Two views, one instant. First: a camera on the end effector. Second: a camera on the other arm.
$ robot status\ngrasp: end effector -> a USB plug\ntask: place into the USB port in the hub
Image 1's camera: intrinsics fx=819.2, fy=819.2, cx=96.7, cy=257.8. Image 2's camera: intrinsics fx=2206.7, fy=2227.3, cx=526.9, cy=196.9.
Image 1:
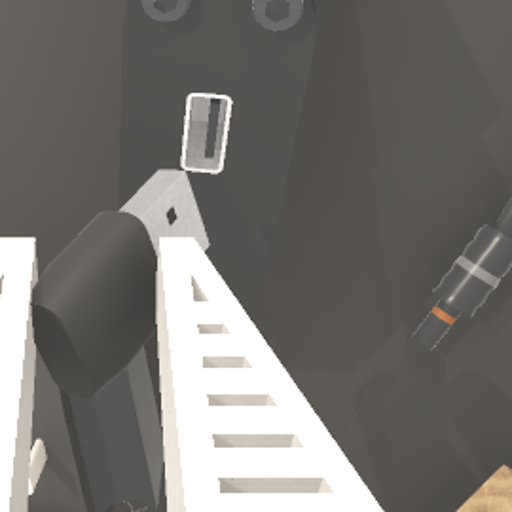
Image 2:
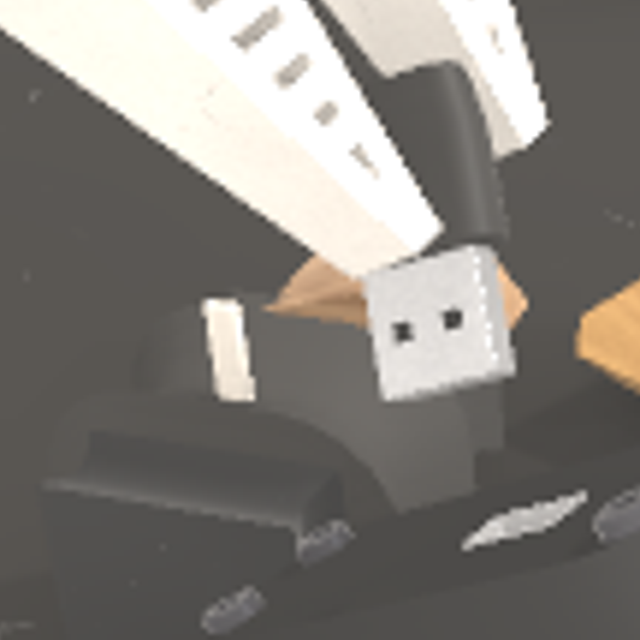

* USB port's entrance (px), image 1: x=205, y=134
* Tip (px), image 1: x=184, y=207
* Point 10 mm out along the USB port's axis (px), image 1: x=200, y=178
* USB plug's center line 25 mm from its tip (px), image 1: x=78, y=328
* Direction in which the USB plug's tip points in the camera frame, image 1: [0.55, -0.59, 0.58]
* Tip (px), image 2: x=449, y=387
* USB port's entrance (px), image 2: x=523, y=521
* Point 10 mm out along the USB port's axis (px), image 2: x=471, y=425
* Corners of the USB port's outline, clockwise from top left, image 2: x=463, y=546, x=497, y=518, x=584, y=496, x=551, y=524
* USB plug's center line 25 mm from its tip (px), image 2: x=403, y=126
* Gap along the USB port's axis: 13.6 mm
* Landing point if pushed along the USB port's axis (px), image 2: x=519, y=516
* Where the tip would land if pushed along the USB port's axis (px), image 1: x=192, y=145
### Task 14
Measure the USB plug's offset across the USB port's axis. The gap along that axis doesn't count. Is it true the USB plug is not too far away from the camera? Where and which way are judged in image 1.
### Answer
No
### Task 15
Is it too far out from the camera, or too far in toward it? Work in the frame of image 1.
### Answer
Too far out from the camera, 2.2 mm.
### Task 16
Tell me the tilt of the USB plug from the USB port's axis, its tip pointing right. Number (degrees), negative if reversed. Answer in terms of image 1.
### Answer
25
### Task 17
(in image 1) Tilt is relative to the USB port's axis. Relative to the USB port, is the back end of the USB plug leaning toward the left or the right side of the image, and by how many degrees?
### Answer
Toward the left side, 25 degrees
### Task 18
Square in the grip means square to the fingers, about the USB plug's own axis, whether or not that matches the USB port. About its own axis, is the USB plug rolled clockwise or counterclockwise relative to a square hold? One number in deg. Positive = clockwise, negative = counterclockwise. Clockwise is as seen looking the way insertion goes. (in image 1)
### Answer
-24
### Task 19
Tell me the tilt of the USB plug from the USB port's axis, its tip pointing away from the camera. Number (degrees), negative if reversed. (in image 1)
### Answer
-1
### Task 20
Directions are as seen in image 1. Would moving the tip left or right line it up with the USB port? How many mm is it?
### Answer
Right, 1.6 mm
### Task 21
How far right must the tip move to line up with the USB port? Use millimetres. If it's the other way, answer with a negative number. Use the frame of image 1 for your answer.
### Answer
1.6
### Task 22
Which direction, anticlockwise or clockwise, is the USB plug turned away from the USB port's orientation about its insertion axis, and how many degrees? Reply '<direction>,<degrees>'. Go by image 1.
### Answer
anticlockwise,24
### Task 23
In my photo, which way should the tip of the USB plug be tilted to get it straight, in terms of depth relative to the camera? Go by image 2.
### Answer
Away from the camera
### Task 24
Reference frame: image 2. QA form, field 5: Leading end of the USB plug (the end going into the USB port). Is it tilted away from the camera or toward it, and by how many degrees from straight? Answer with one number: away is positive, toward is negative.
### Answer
-17°
